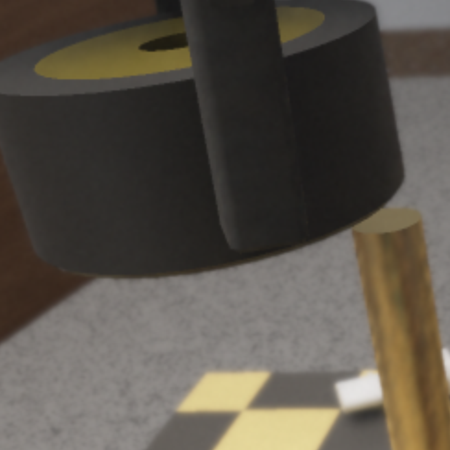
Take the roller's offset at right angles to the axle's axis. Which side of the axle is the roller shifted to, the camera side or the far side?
The camera side, 4.6 mm.
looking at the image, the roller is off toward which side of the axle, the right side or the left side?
the left side
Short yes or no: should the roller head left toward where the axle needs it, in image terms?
No
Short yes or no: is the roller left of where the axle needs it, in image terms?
Yes
